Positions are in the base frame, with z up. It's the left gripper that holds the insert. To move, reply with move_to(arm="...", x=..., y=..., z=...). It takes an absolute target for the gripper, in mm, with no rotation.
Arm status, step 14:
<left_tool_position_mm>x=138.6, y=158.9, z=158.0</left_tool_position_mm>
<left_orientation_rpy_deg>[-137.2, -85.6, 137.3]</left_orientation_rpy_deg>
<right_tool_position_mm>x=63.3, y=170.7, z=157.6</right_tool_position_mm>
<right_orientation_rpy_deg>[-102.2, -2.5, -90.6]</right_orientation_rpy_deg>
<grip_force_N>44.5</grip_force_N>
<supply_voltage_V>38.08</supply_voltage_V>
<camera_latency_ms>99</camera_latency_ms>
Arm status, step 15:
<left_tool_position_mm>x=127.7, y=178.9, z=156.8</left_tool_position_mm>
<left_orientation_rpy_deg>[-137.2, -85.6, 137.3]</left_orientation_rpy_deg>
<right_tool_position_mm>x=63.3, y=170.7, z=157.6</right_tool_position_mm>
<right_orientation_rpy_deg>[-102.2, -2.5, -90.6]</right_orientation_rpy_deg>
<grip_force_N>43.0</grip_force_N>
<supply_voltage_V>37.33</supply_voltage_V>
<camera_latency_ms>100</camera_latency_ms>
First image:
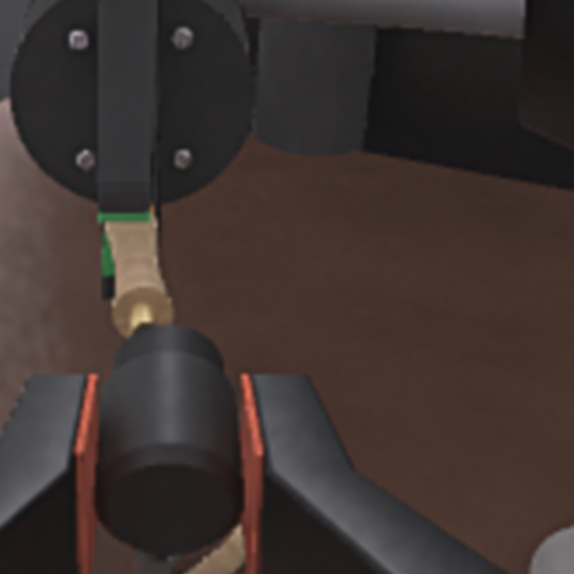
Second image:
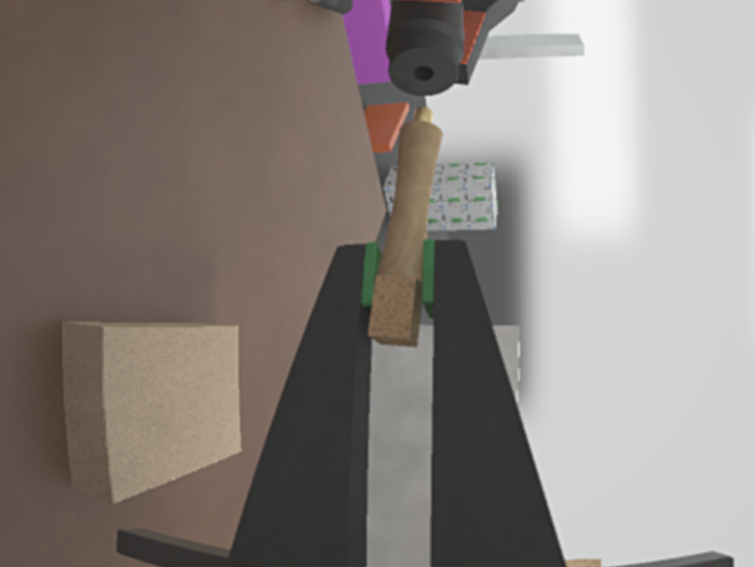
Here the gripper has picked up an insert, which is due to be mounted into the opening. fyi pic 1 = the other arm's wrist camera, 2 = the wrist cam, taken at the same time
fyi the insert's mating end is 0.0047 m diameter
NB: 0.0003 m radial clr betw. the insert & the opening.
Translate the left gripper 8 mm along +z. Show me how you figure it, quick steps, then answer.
Now at x=127.7, y=178.9, z=156.8
Move by x=0.0, y=0.0, z=8.0
x: 127.7 + 0.0 = 127.7
y: 178.9 + 0.0 = 178.9
z: 156.8 + 8.0 = 164.8
Final answer: move_to(arm="left", x=127.7, y=178.9, z=164.8)
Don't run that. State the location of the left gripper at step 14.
x=138.6, y=158.9, z=158.0
